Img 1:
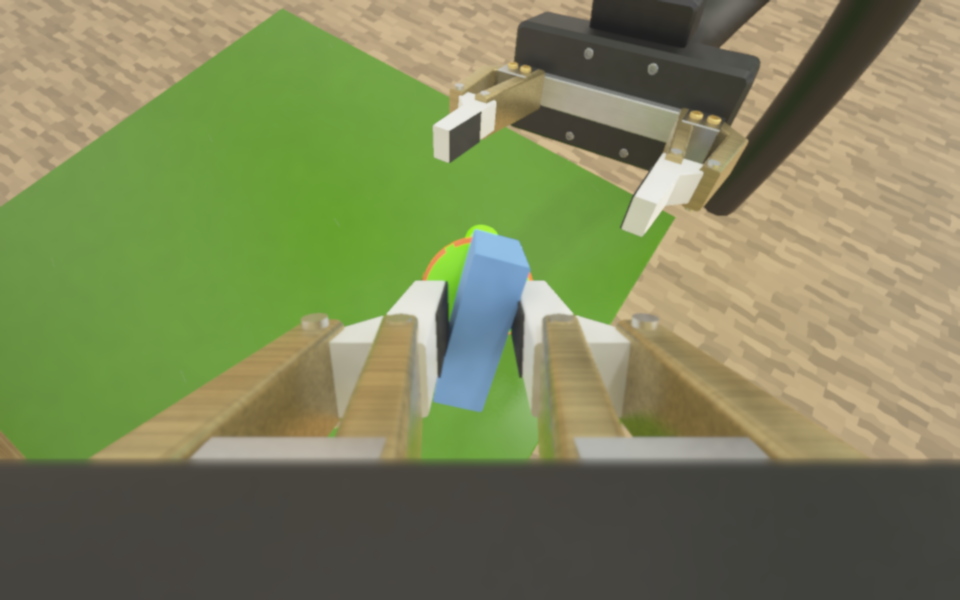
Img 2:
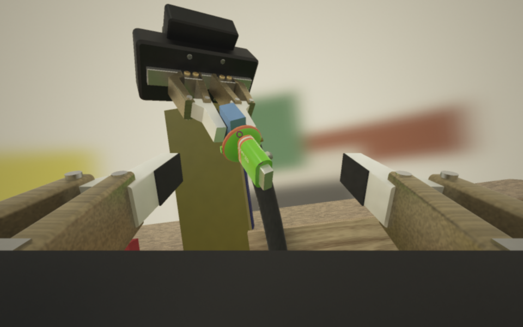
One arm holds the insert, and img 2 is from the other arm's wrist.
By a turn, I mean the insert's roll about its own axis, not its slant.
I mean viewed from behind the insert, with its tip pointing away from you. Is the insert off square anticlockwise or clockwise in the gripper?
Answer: clockwise

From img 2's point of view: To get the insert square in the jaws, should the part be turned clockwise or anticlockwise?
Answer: clockwise

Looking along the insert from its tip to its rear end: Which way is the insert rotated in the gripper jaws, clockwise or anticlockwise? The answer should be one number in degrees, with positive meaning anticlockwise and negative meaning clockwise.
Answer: 16

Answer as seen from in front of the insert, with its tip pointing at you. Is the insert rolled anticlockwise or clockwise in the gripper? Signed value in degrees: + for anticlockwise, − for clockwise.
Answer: 16
